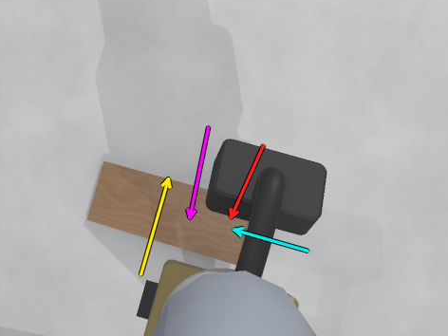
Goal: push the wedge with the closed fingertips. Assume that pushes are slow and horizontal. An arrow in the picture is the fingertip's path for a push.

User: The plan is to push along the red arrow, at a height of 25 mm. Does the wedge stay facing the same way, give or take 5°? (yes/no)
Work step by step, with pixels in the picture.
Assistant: The push goes from (263, 145) to (231, 217).
In the picture, it goes mostly down.
The center of mass is at (189, 217).
The push's line passes right of the center of mass.
Pushing down, right of the center of mass, turns it clockwise.
Answer: no
